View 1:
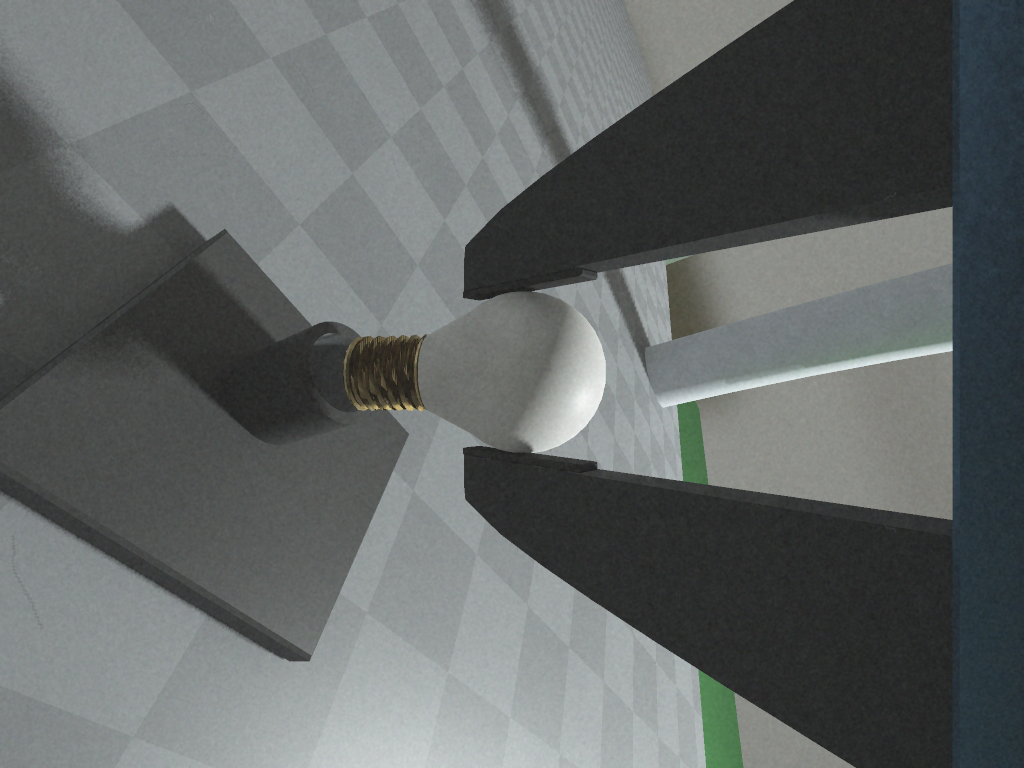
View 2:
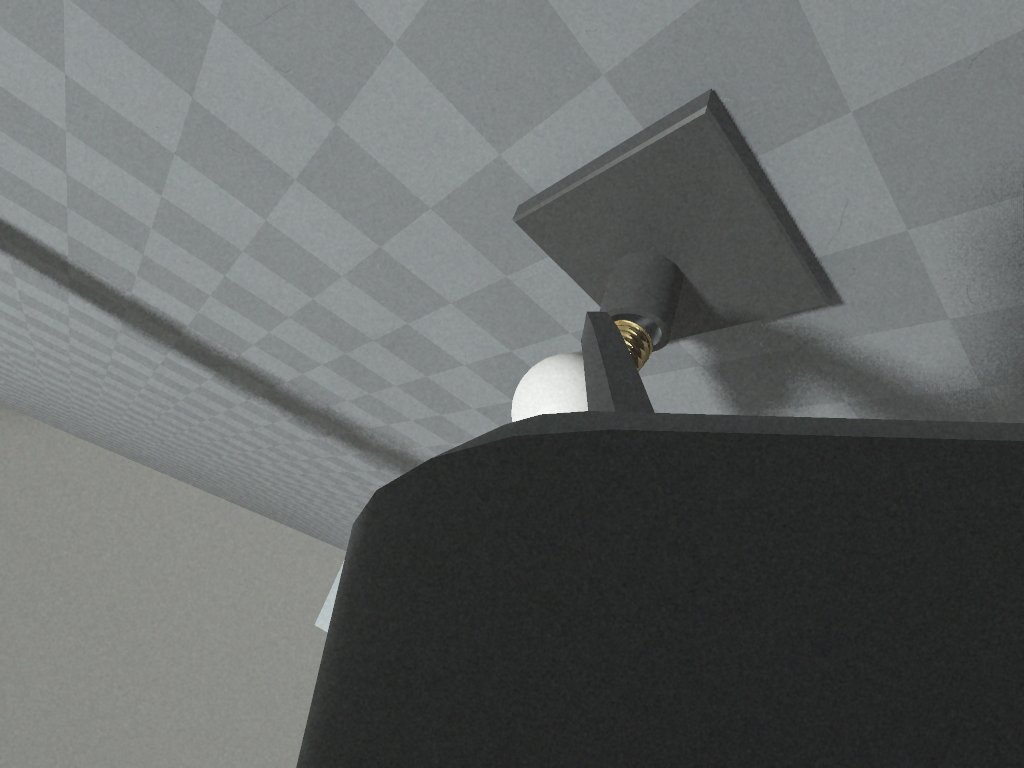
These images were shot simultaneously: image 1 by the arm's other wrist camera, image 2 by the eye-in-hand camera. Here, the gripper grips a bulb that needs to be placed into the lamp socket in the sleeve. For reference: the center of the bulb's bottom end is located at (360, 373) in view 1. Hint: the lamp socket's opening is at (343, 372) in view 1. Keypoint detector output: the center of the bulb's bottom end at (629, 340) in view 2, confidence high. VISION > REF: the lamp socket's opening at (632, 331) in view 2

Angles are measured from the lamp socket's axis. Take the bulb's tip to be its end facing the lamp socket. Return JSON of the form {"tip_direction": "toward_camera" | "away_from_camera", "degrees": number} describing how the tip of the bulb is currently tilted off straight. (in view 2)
{"tip_direction": "away_from_camera", "degrees": 14.9}
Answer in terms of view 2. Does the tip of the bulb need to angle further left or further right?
Further left
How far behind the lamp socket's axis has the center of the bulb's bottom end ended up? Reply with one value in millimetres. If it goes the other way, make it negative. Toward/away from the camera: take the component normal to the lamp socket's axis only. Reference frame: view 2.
-1
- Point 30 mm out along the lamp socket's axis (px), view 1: (474, 323)
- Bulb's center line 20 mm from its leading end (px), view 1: (464, 372)
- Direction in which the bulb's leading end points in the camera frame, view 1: [-0.98, 0.00, 0.21]
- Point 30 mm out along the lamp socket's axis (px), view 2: (606, 428)
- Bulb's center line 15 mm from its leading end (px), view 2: (602, 373)
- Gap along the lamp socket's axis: 4 mm
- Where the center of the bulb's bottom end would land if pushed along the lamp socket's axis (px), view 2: (632, 328)
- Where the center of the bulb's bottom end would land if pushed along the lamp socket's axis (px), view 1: (345, 378)
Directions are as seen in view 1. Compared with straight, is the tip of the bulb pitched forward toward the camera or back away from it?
The tip is pitched forward toward the camera.
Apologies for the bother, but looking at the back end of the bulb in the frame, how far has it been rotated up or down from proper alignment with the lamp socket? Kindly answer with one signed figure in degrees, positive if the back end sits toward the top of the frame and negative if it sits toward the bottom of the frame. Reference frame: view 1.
-18.1°
